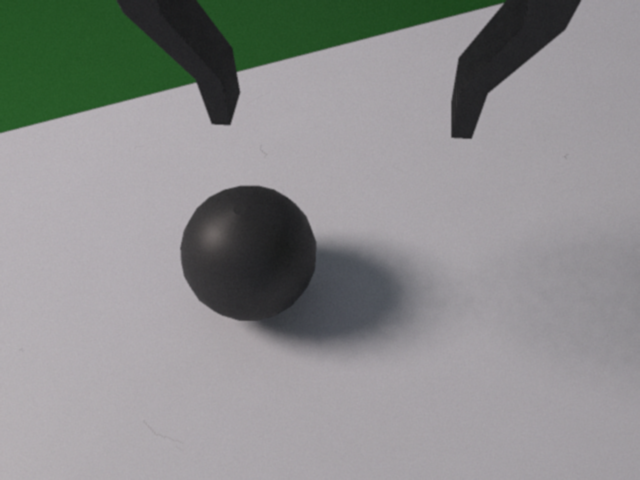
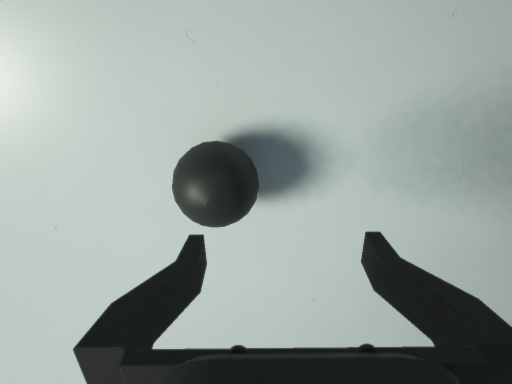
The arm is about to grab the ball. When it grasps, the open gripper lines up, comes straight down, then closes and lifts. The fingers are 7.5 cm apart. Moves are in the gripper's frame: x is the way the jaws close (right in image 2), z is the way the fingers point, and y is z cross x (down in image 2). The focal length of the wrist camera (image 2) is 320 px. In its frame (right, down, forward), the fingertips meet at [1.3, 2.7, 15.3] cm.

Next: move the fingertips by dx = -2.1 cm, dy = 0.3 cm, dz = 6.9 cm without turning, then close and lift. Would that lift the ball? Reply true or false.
false
